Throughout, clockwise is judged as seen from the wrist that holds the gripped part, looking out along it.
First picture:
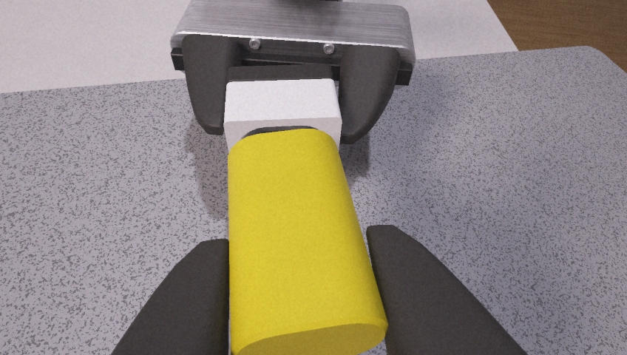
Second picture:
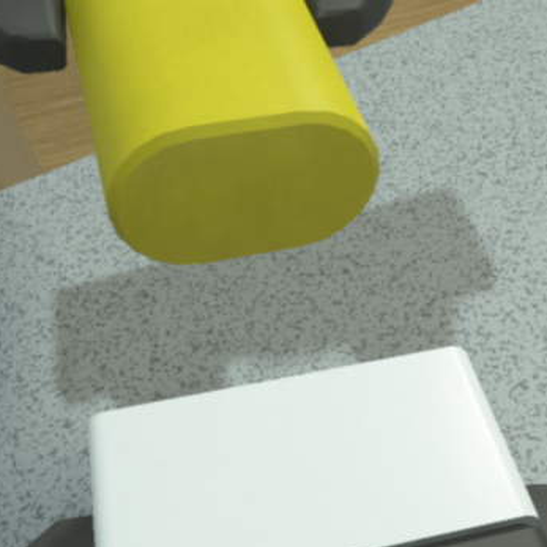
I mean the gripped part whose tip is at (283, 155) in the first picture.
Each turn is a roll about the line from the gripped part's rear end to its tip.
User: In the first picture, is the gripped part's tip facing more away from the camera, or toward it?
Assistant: away
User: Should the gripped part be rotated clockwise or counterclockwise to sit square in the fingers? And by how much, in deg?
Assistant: 0°
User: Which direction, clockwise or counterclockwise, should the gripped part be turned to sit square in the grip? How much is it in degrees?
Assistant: 0°
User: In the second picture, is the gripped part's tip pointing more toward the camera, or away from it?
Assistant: toward
